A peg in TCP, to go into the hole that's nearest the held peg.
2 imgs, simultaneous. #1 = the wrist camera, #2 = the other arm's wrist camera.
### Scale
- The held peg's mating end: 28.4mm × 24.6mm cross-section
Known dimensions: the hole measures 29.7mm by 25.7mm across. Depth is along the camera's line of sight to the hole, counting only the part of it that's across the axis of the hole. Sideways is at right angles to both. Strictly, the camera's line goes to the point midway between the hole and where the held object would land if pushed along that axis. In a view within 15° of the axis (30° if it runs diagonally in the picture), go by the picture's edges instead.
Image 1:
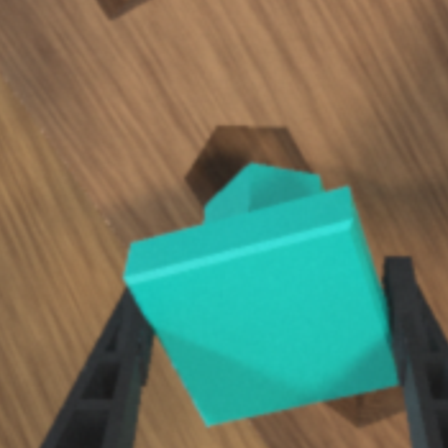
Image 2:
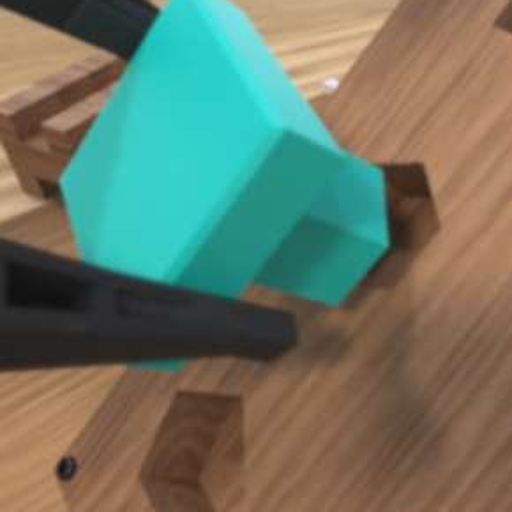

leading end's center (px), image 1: x=272, y=217
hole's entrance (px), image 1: x=251, y=180
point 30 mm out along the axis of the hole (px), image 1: x=243, y=249
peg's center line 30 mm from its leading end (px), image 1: x=272, y=314
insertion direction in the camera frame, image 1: [0.03, -0.48, 0.88]
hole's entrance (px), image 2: x=376, y=223
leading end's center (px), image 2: x=333, y=230
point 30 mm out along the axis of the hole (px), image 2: x=269, y=151
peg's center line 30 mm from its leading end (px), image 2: x=183, y=172
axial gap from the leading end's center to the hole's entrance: 11.3 mm
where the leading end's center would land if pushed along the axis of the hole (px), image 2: x=368, y=252
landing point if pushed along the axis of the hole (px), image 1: x=273, y=193
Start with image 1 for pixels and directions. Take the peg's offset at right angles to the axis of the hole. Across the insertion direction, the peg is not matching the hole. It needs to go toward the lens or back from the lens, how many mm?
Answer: Toward the lens, 2.6 mm.
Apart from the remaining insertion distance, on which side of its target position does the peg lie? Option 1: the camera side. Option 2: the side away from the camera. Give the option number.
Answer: 2
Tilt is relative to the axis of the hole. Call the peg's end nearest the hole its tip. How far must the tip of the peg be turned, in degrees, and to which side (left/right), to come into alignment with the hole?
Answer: 2.1 degrees, right
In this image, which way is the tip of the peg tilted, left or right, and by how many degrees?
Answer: Left, 2.1 degrees
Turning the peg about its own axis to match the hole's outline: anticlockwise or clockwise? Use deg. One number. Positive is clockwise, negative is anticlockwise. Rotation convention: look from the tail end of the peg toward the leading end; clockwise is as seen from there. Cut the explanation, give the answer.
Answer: -10.7
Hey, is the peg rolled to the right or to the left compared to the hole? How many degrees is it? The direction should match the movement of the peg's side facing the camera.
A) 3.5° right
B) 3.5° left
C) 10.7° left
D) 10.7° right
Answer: D
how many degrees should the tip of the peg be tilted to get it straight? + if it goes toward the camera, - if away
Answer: -8.2°
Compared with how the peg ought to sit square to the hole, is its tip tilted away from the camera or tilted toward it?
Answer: Toward it
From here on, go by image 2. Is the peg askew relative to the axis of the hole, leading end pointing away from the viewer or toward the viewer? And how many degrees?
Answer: toward, 3.7°
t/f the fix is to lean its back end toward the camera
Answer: true
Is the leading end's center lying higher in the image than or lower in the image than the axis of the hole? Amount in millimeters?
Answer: lower, 5.4 mm
